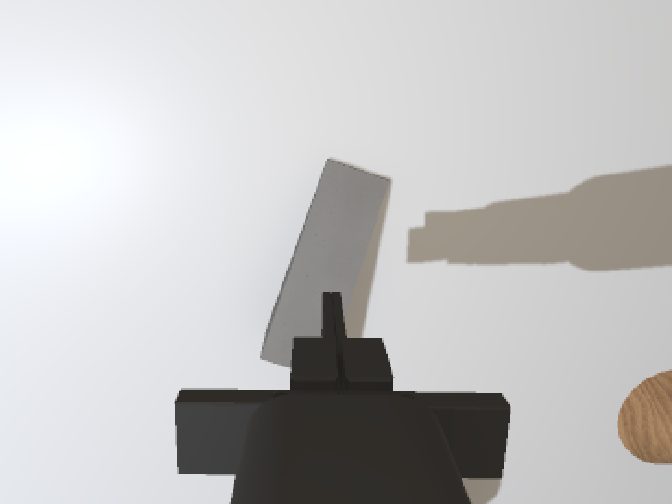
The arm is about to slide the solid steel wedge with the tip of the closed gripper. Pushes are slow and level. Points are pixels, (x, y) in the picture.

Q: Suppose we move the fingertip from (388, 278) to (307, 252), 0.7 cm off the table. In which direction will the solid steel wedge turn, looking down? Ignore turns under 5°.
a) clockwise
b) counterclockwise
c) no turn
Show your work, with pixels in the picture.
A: In the picture, it goes mostly left.
The center of mass is at (317, 286).
The push's line passes above the center of mass.
Pushing left, above the center of mass, turns it counterclockwise.
Answer: b
